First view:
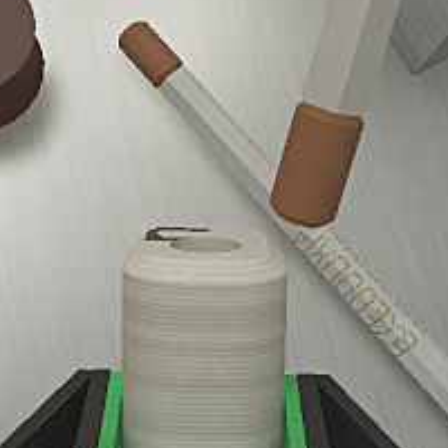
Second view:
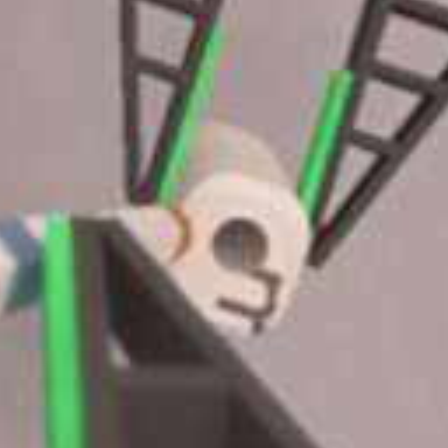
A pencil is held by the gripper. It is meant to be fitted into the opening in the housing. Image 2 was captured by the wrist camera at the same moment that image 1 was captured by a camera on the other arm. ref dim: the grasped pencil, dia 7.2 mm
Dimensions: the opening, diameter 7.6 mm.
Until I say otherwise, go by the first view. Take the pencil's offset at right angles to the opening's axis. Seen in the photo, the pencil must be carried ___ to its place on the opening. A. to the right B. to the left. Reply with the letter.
B
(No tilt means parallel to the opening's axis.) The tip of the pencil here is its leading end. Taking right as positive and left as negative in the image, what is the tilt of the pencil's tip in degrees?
-14°
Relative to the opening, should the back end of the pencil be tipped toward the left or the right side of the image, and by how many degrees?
Toward the left side, 14 degrees
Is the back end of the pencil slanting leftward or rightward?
It slants rightward.
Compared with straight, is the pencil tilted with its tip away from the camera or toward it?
It's tilted with its tip away from the camera.
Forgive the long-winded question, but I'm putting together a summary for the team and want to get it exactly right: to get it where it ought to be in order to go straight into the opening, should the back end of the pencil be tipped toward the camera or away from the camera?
Away
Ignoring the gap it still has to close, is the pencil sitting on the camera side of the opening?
No
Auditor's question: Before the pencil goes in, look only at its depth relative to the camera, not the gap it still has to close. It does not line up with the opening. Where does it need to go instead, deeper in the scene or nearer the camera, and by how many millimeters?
Nearer the camera, 1.4 mm
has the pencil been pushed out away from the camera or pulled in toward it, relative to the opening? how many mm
pushed out away from the camera, 1.4 mm
